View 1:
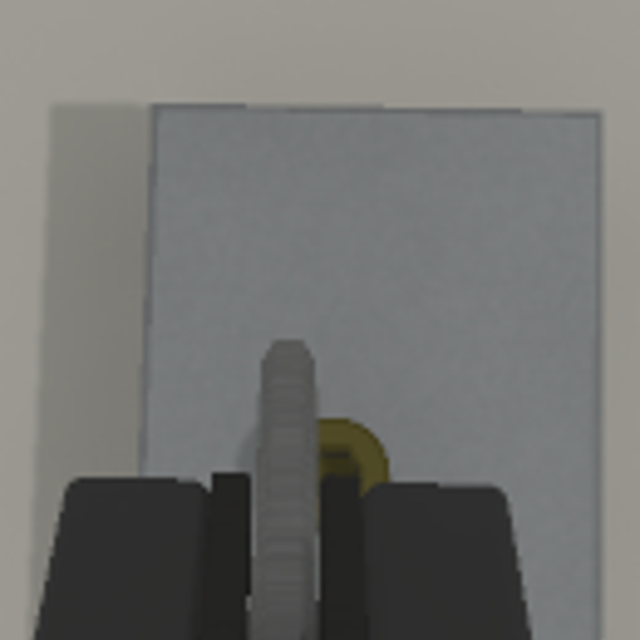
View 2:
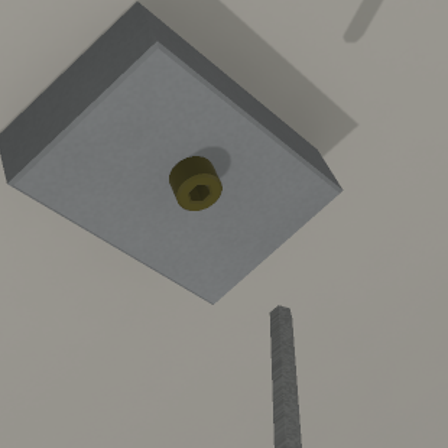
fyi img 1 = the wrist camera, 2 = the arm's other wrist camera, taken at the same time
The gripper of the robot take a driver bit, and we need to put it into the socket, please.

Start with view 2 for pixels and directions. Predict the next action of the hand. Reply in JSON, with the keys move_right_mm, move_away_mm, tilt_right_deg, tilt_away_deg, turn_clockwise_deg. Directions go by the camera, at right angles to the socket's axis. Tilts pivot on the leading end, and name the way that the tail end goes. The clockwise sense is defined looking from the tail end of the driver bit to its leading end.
{"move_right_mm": -2.9, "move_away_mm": -1.7, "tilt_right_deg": 12, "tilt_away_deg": 24, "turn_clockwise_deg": 0}
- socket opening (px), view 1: (333, 472)
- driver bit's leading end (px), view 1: (288, 361)
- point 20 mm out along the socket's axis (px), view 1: (326, 424)
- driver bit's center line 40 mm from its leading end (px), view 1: (283, 624)
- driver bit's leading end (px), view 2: (281, 314)
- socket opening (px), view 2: (200, 194)
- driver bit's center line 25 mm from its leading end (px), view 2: (287, 436)
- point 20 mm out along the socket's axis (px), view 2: (244, 291)
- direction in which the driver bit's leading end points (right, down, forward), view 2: [-0.01, -0.30, 0.95]
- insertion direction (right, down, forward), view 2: [-0.34, -0.55, 0.76]
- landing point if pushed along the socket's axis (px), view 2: (222, 193)
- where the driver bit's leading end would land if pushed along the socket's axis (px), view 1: (301, 427)

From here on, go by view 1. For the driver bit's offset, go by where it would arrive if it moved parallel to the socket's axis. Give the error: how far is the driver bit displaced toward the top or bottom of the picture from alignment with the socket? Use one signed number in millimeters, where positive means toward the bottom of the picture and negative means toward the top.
-3 mm
